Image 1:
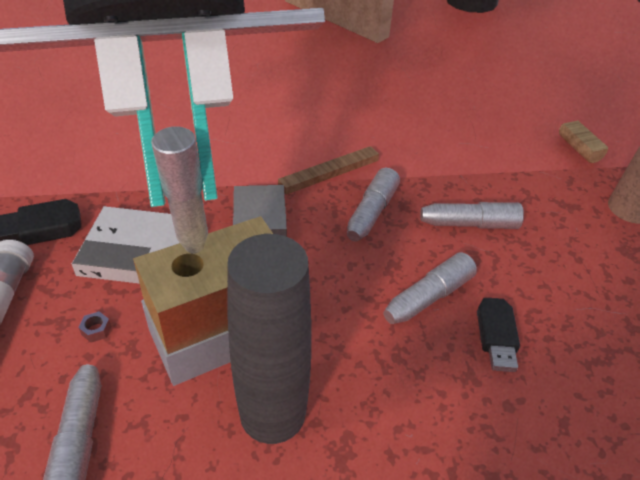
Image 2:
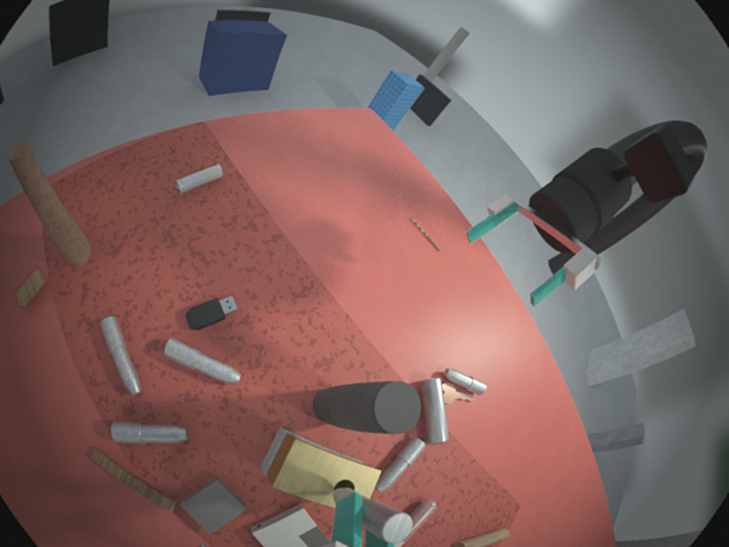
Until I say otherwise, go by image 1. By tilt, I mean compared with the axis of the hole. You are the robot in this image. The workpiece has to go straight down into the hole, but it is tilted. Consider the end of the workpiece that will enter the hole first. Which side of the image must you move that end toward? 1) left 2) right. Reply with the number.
1

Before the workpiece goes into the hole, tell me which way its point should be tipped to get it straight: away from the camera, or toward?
Toward

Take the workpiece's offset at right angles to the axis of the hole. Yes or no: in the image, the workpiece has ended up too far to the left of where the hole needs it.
No

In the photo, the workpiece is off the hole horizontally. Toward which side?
The right side

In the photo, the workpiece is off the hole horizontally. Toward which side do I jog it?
The left side

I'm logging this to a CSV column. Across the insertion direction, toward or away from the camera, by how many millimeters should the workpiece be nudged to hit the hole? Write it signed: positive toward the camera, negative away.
4.5
